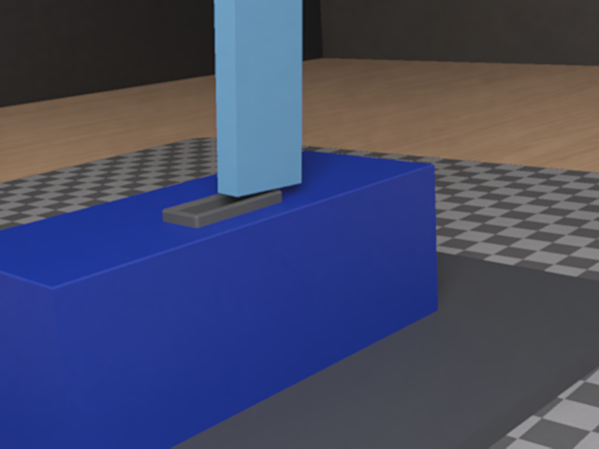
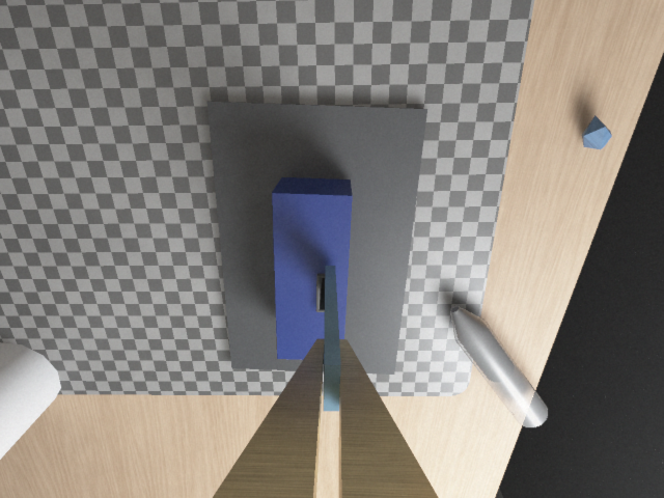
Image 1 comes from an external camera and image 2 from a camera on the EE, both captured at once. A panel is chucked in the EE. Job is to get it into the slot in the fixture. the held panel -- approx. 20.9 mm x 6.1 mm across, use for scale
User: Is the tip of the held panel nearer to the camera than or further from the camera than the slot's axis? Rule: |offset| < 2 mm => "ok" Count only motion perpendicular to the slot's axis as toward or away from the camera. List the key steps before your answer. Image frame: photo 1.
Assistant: Photo 1: tip at (260, 188), slot at (223, 199)
Photo 2: tip at (329, 281), slot at (325, 294)
Let g be the gap along the axis, d the offset away from photo 1's camera, and s the offset to the right in photo 1
s ≈ 8.6 mm
In photo 1 it looks 1.9 mm out along the axis: 0.97 g + 0.23 d = 1.9
In photo 2 it looks 2.0 mm across the axis (right is positive): -0.75 d + 0.66 s = 2.0
Solving: g = 0.8 mm, d = 4.9 mm
Final answer: Further
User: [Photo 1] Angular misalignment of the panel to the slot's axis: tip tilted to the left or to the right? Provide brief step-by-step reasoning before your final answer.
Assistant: Tip at (260, 188)
30 mm back along its center line: (259, 54)
If it were straight, that would be at (251, 55)
The difference has a component of 8.5 px to the right
At about 4.56 px/mm, that's 8.5 / 4.56 = 1.9 mm
Its back end leans asin(1.9 / 30) = 4° that way, so its tip points to the left
Final answer: Left
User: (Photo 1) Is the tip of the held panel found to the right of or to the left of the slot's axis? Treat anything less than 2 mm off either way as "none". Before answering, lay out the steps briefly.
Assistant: Tip at (260, 188), slot at (223, 199)
Gap along the axis ≈ 0.8 mm
Pushed straight in, it lands at (261, 191)
Its miss has a component of 38.3 px to the right
Scale that way ≈ 4.46 px/mm
Offset = 38.3 / 4.46 = 8.6 mm
Final answer: Right
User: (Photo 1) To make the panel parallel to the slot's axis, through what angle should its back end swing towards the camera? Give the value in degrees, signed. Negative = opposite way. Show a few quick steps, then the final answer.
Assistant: If it were straight, the panel would be seen about 77° from end-on
It's seen about 78° from end-on
Its back end leans 78 - 77 = 1° further from the camera, so its tip points nearer to the camera
Final answer: 1
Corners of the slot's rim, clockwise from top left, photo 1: (173, 208), (247, 187), (270, 191), (196, 213)
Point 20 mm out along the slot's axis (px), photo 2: (324, 312)
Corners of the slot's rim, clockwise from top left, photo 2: (320, 278), (332, 278), (331, 310), (319, 309)
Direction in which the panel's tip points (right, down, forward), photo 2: [-0.01, -0.34, 0.94]
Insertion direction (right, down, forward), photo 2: [0.02, -0.39, 0.92]
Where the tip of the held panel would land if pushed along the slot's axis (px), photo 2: (329, 280)
